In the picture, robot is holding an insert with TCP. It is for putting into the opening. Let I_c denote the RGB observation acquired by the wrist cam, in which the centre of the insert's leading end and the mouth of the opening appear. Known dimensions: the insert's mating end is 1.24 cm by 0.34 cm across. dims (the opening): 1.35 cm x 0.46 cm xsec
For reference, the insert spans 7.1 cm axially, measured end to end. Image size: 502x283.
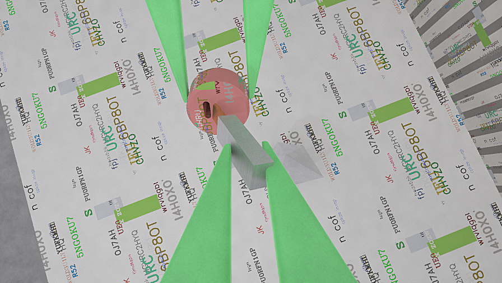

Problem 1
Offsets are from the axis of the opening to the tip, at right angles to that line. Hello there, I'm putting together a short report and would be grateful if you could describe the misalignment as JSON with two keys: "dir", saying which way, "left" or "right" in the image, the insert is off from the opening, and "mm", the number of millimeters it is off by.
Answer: {"dir": "right", "mm": 5.3}

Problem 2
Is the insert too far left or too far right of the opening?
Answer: right

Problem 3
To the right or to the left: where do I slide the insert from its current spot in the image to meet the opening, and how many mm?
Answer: To the left, 5.3 mm

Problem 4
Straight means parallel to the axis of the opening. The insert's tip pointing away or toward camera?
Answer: away

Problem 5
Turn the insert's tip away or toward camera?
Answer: toward

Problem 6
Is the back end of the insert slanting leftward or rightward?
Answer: It slants rightward.

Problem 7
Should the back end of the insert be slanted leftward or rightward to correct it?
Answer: It should be slanted leftward.

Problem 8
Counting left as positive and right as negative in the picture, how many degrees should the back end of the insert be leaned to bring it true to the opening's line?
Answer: 20°

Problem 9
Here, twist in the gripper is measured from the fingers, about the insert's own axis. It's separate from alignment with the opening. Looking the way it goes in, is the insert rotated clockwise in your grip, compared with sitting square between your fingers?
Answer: Yes

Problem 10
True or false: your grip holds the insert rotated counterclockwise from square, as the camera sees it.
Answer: False

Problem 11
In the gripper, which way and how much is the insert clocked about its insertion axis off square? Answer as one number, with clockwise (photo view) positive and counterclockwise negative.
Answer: 10°

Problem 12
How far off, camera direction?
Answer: 1.9 mm too close to the camera.

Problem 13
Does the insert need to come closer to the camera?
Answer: No.

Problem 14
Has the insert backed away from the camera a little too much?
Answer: No

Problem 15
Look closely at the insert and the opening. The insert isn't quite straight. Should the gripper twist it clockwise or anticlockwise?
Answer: anticlockwise

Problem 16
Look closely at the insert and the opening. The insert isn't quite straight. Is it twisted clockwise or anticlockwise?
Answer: clockwise
